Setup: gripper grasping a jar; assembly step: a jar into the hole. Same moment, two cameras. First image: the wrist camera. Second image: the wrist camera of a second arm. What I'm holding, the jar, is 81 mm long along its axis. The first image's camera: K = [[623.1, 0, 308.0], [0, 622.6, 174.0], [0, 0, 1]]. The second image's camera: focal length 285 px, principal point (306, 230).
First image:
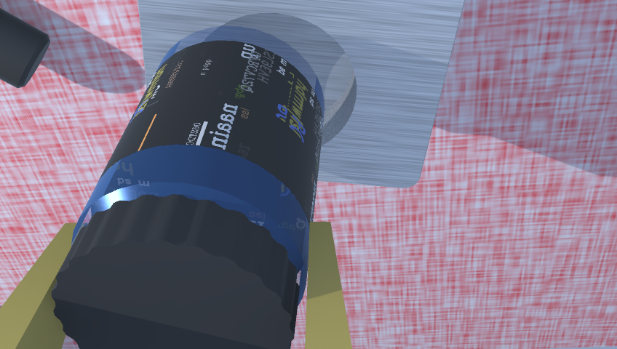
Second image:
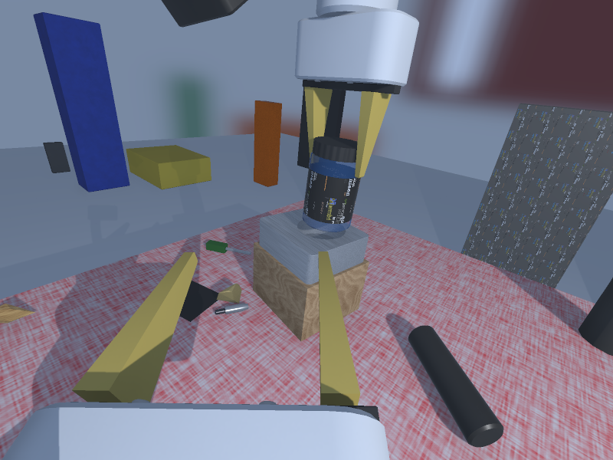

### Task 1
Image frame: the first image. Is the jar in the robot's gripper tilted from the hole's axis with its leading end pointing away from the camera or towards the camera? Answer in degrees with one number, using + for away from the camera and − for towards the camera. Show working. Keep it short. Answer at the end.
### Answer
If it were straight, the jar would be seen about 34° from end-on
It's seen about 35° from end-on
Its back end leans 35 - 34 = 1° away from the camera, so its leading end points towards the camera
Final answer: -1
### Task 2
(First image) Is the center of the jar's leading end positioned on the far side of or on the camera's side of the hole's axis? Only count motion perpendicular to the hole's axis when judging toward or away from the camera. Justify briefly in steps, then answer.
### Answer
The first image: leading end at (240, 100), hole at (272, 91)
The second image: leading end at (326, 221), hole at (321, 227)
Let g be the gap along the axis, d the offset away from the first image's camera, and s the offset to the right in the first image
s ≈ -9.2 mm
In the first image it looks 4.4 mm out along the axis: 0.54 g + 0.84 d + 0.04 s = 4.4
In the second image it looks 7.2 mm out along the axis: 0.9 g + 0.26 d + 0.34 s = 7.2
Solving: g = 12.1 mm, d = -2.1 mm
Final answer: Camera's side
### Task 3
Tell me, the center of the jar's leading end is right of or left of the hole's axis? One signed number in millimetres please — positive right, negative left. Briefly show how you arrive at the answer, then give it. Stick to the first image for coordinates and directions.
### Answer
Leading end at (240, 100), hole at (272, 91)
Gap along the axis ≈ 12.0 mm
Pushed straight in, it lands at (245, 79)
Its miss has a component of 29.4 px left
Scale that way ≈ 3.19 px/mm
Offset = 29.4 / 3.19 = 9.2 mm
Final answer: -9.2
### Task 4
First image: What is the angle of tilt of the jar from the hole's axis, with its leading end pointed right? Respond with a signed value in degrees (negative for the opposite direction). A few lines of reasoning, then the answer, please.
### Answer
Leading end at (240, 100)
50 mm back along its center line: (205, 216)
If it were straight, that would be at (214, 216)
The difference has a component of 8.5 px left
At about 4.26 px/mm, that's 8.5 / 4.26 = 2.0 mm
Its back end leans asin(2.0 / 50) = 2° that way, so its leading end points right
Final answer: 2
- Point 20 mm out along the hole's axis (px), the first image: (267, 127)
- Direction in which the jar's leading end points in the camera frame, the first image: [0.08, -0.64, 0.77]
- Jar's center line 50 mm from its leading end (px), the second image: (334, 175)
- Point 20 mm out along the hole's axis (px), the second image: (323, 210)
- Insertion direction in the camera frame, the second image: [-0.10, 0.89, 0.44]
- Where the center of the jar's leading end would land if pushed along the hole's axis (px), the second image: (324, 231)
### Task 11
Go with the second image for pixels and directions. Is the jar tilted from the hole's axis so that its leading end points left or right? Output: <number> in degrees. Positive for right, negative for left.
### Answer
-2
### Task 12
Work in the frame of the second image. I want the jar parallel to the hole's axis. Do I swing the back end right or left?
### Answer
Left
